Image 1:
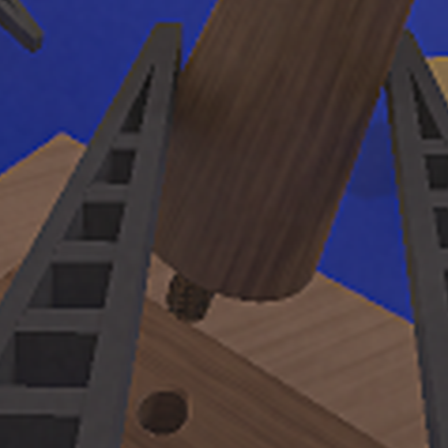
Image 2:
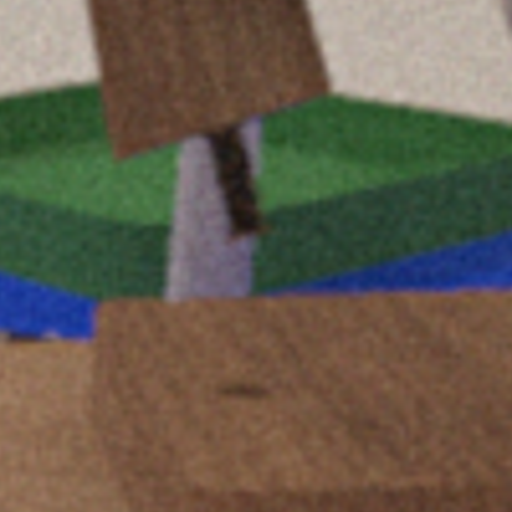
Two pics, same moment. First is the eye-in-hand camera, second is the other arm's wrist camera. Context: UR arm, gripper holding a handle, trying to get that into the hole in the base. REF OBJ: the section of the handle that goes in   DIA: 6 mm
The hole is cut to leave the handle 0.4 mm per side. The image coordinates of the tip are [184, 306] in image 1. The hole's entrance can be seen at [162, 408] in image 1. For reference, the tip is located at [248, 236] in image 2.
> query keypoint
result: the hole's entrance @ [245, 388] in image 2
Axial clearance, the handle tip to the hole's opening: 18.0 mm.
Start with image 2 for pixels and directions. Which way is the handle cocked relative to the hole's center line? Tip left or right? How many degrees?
Right, 19 degrees

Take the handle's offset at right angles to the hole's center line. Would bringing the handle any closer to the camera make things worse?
No

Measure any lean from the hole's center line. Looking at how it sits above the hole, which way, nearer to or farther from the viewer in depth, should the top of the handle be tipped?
Toward the viewer
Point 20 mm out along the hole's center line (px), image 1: [162, 282]
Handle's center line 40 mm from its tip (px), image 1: [299, 40]
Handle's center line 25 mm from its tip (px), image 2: [199, 28]
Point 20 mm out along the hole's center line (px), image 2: [260, 226]
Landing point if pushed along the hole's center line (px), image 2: [235, 379]
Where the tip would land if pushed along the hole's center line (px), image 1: [185, 420]

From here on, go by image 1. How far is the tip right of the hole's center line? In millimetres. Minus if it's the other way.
3.0

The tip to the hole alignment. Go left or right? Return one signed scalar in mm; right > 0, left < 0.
-3.0

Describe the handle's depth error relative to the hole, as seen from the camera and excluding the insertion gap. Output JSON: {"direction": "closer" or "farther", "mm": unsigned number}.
{"direction": "closer", "mm": 2.0}

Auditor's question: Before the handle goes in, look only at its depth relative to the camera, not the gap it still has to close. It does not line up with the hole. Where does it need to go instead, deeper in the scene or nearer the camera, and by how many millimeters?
Deeper in the scene, 2.0 mm
